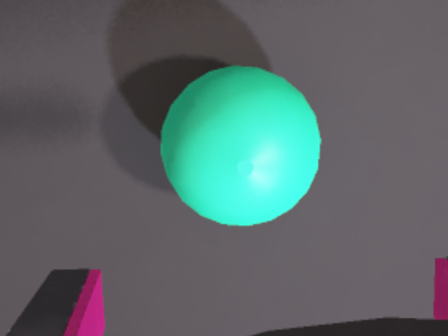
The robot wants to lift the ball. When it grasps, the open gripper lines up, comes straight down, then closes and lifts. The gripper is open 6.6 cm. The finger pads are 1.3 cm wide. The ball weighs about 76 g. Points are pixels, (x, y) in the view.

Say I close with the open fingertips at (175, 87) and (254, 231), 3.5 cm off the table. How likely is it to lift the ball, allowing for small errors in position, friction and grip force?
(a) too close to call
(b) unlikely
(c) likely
c
